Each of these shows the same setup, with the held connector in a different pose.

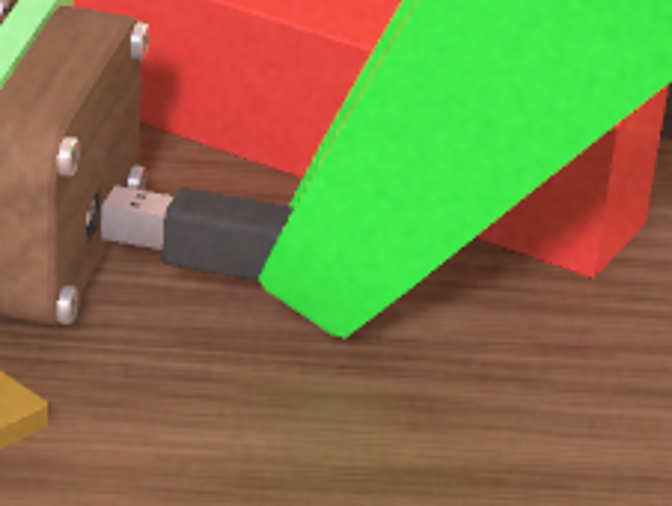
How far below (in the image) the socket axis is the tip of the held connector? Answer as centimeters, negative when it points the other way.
-0.10

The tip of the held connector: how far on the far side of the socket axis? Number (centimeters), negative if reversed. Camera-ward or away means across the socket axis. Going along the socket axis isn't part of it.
0.17

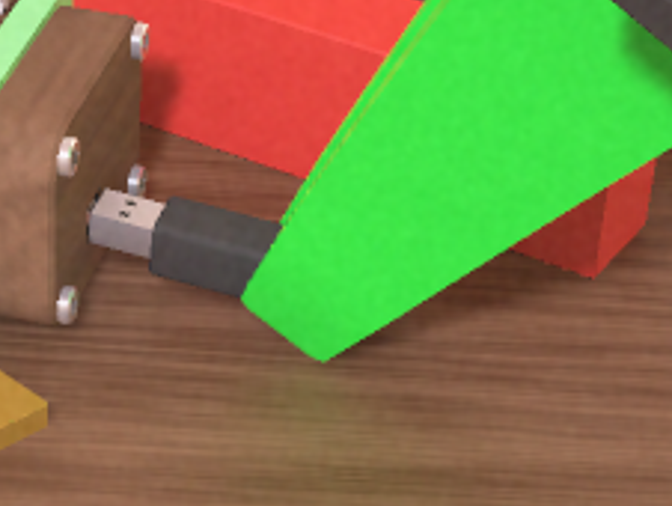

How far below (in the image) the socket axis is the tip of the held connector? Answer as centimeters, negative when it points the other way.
0.00

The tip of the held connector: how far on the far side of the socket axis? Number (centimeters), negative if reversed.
0.00

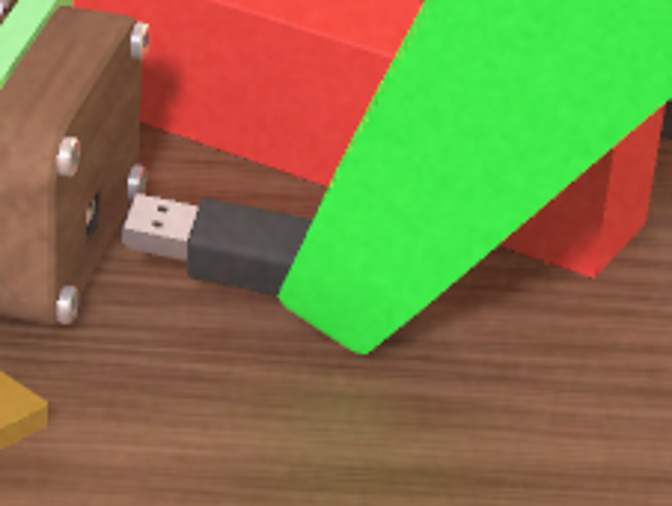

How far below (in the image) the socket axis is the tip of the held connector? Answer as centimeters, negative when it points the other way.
0.01

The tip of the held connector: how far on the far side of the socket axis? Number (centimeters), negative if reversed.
-0.01

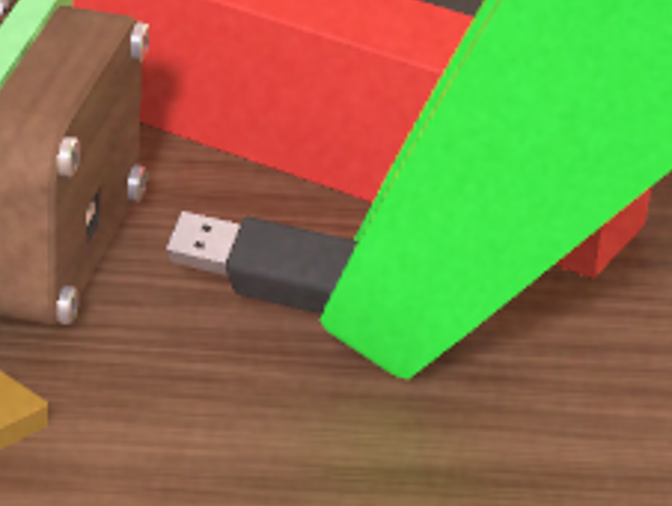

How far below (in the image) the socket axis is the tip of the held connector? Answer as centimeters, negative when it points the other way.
0.16

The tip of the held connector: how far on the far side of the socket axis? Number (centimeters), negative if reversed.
0.37

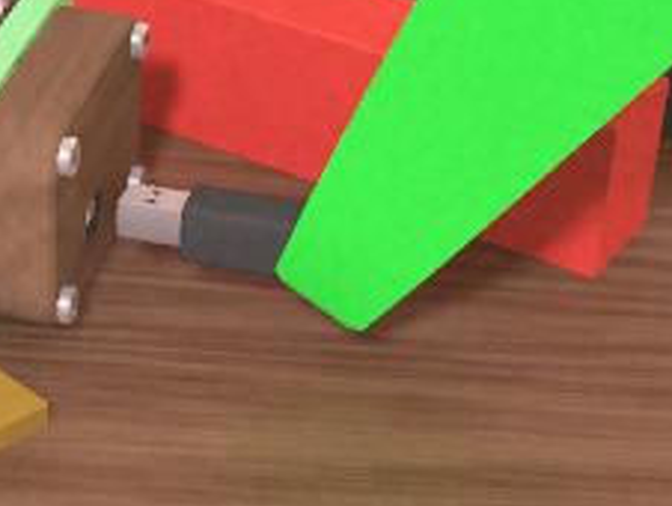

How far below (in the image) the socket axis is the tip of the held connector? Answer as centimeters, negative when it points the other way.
-0.20

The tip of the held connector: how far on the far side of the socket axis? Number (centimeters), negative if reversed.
-0.15

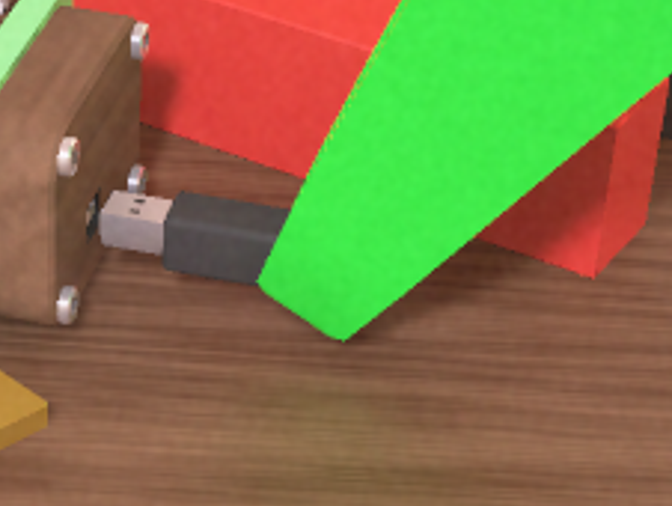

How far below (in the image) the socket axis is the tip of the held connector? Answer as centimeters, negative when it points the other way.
0.00

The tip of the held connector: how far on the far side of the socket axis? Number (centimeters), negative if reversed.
0.00

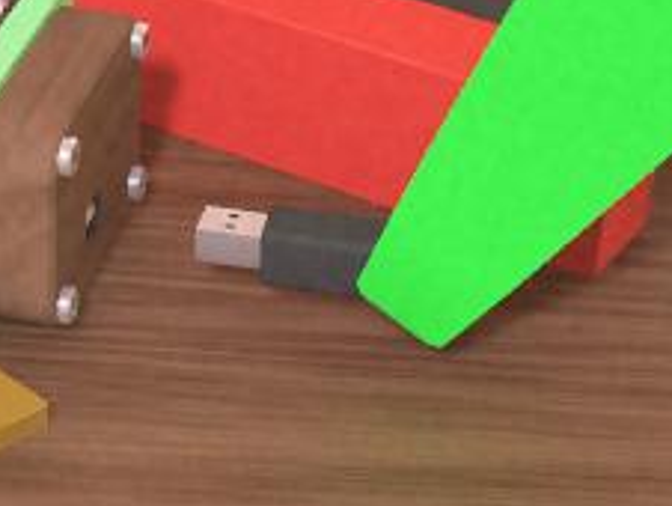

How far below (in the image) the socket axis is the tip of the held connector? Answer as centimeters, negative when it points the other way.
-0.01

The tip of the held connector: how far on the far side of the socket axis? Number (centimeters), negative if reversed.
0.16

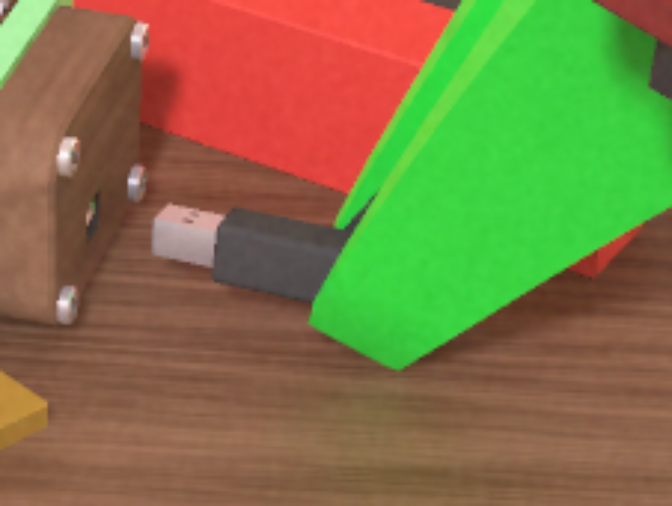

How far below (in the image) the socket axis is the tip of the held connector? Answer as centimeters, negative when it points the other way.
0.04

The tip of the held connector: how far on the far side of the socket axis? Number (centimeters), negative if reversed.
0.15
